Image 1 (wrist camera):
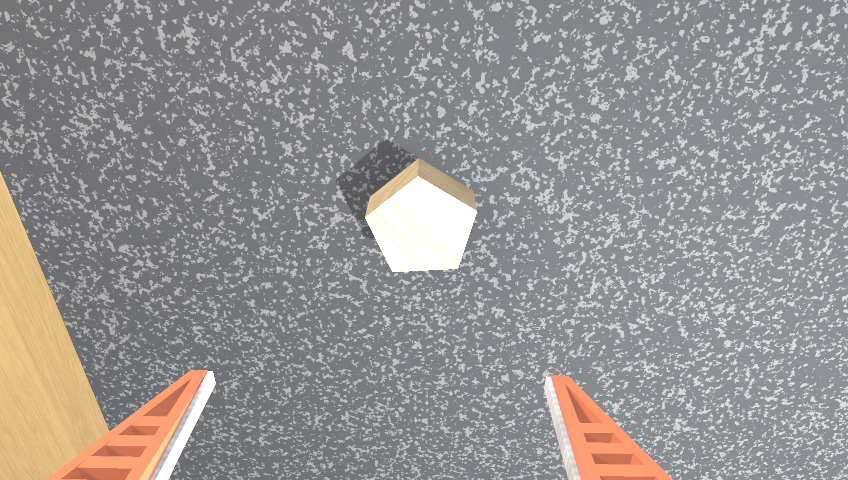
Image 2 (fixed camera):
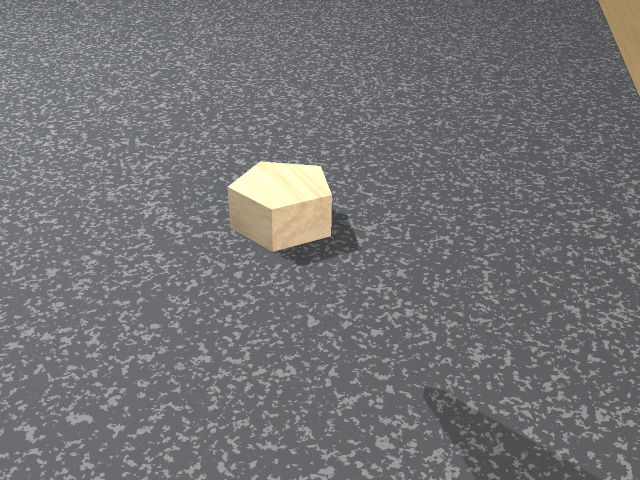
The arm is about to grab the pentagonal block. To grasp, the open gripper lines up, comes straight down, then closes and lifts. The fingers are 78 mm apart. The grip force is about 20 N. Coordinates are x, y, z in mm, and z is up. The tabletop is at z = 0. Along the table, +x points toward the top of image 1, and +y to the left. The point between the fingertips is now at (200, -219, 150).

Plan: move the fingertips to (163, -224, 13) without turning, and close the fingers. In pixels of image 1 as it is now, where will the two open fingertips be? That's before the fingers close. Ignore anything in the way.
(338, 237) and (493, 239)

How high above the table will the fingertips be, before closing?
13 mm

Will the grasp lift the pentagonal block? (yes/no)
yes

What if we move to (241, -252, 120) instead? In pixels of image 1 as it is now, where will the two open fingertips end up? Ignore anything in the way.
(357, 165) and (672, 170)

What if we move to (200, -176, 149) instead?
(34, 375) and (363, 380)

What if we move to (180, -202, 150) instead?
(163, 433) and (470, 438)
